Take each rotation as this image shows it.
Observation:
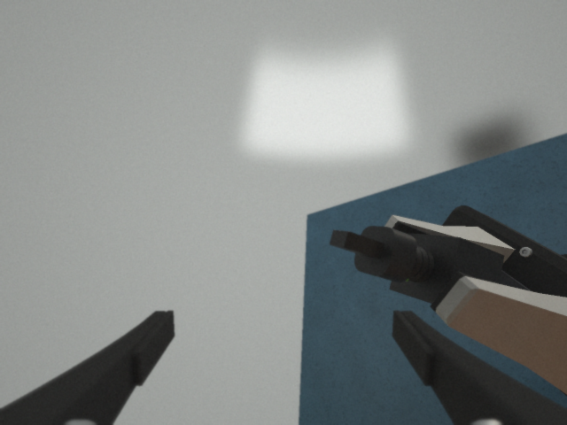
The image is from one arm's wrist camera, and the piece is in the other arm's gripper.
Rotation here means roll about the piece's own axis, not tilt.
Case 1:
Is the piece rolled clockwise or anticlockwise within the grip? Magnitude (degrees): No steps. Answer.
anticlockwise, 27.2°
